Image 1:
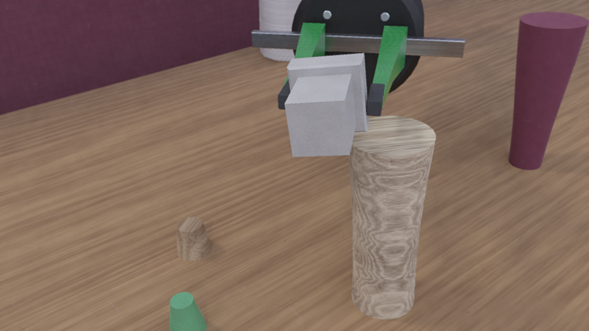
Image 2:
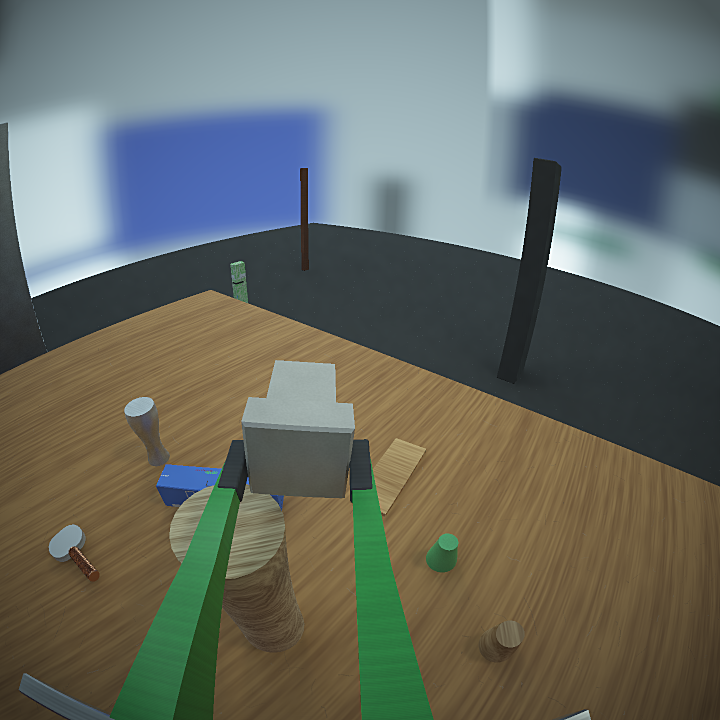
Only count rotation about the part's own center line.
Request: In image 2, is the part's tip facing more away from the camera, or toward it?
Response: away
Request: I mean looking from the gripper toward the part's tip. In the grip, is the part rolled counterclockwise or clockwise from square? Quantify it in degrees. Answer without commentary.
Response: 6.9 degrees clockwise
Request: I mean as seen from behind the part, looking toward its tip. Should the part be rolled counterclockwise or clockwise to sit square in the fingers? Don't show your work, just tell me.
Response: counterclockwise
